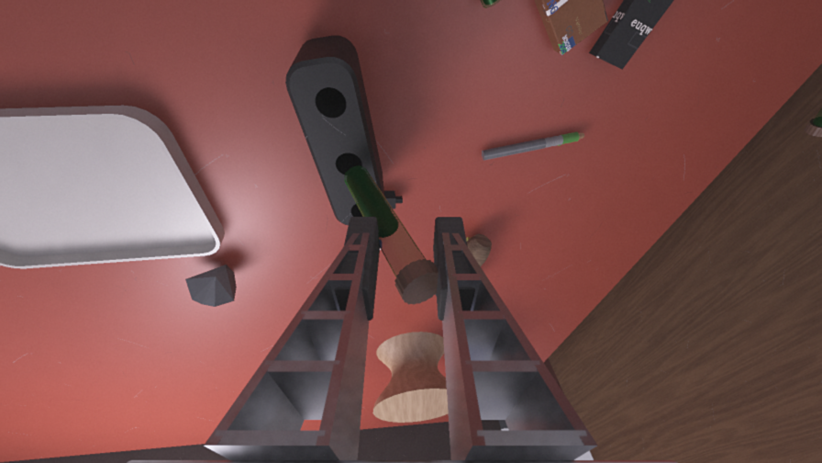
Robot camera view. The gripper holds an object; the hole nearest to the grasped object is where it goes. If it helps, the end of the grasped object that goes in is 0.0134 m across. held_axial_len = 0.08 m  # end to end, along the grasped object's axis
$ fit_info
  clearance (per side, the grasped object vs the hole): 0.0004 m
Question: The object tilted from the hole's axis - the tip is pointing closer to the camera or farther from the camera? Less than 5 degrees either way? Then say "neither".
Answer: neither
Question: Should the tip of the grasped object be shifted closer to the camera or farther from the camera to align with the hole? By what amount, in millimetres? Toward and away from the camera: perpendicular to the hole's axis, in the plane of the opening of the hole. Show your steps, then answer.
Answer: Tip at (356, 176), hole at (348, 164)
Gap along the axis ≈ 7.0 mm
Pushed straight in, it lands at (356, 169)
Its miss has a component of 4.0 px farther from the camera
Scale that way ≈ 1.6 px/mm
Offset = 4.0 / 1.6 = 2.5 mm
=> Closer, 2.5 mm
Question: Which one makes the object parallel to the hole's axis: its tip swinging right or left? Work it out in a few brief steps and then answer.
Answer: Tip at (356, 176)
50 mm back along its center line: (391, 235)
If it were straight, that would be at (354, 243)
The difference has a component of 36.5 px right
At about 2.39 px/mm, that's 36.5 / 2.39 = 15.3 mm
Its rear end leans asin(15.3 / 50) = 18° that way, so its tip points left
=> Right
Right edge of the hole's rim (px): (362, 165)
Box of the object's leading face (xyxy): [345, 166, 366, 186]
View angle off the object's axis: 35 degrees
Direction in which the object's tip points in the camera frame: [-0.42, -0.62, 0.67]
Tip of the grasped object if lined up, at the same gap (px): (348, 171)
